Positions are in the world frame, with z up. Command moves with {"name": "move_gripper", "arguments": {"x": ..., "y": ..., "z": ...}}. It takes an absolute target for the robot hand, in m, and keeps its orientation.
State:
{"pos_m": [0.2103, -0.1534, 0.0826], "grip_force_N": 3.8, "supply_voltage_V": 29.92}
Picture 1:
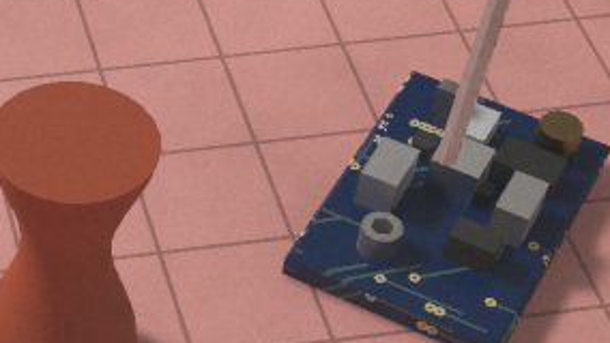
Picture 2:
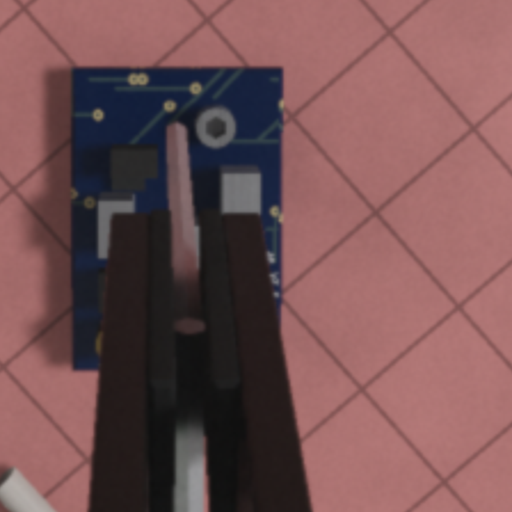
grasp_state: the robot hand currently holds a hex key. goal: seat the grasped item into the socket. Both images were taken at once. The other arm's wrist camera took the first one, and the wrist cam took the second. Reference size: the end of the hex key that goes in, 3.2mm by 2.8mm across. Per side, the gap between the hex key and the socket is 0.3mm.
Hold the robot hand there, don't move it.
{"name": "move_gripper", "arguments": {"x": 0.2103, "y": -0.1534, "z": 0.0826}}
